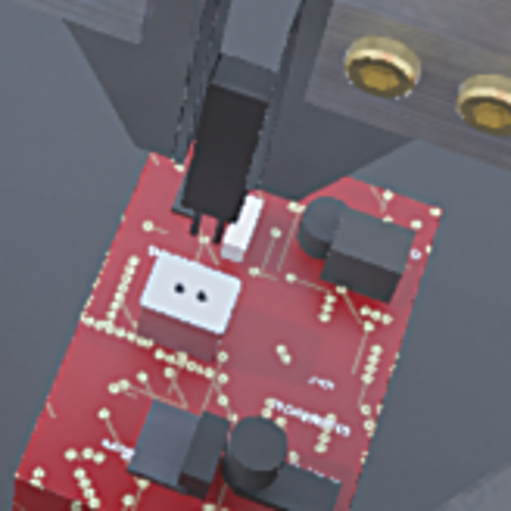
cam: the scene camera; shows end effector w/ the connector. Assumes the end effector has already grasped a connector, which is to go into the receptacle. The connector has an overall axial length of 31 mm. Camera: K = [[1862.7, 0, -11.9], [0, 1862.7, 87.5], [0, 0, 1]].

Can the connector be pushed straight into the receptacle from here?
Yes. It's lined up and straight, so push it straight in.
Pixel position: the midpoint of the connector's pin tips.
(205, 236)
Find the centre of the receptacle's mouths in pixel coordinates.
(191, 292)
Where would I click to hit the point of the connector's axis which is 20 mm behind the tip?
(230, 136)
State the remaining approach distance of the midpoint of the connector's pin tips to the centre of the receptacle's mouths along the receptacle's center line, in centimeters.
1.27 cm
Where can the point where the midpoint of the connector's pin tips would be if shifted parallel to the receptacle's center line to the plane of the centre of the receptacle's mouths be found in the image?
(191, 292)
